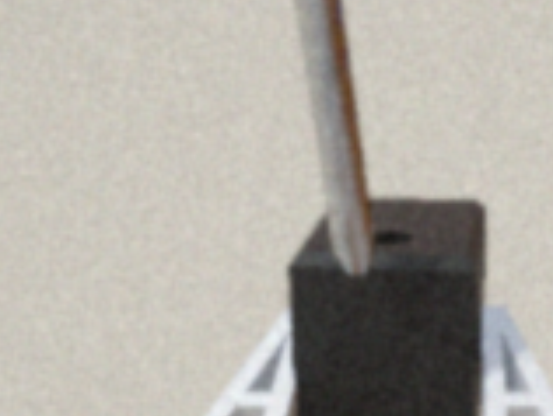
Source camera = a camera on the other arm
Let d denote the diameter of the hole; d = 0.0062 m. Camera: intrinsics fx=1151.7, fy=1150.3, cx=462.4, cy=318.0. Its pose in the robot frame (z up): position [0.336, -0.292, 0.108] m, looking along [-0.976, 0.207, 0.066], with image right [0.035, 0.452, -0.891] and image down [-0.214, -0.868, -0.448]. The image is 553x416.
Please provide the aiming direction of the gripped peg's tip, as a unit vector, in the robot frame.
[-0.68, -0.60, -0.42]
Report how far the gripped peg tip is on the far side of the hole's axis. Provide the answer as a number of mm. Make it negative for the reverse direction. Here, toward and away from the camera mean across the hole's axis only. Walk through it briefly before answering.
Tip at [358, 269], hole at [390, 237]
Gap along the axis ≈ 0.4 mm
Pushed straight in, it lands at [358, 272]
Its miss has a component of 34.8 px toward the camera
Scale that way ≈ 2.39 px/mm
Offset = 34.8 / 2.39 = 14.6 mm
Final answer: -14.6
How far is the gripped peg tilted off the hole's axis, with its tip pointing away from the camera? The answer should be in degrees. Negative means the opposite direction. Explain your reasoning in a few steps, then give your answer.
If it were straight, the gripped peg would be seen about 73° from end-on
It's seen about 62° from end-on
Its rear end leans 73 - 62 = 11° toward the camera, so its tip points away from the camera
Final answer: 11
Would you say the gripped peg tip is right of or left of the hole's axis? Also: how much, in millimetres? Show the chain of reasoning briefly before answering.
Tip at [358, 269], hole at [390, 237]
Gap along the axis ≈ 0.4 mm
Pushed straight in, it lands at [358, 272]
Its miss has a component of 32.5 px left
Scale that way ≈ 8.58 px/mm
Offset = 32.5 / 8.58 = 3.8 mm
Final answer: left, 3.8 mm
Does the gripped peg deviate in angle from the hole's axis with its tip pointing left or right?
right
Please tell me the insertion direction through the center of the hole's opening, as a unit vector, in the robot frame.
[-0.53, -0.76, -0.39]
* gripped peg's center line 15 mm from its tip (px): [339, 142]
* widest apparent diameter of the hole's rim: 50 px
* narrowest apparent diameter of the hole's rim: 13 px
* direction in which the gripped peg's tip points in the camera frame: [0.08, 0.85, 0.51]
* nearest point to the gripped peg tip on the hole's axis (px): [390, 234]
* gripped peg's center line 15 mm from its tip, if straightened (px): [355, 134]
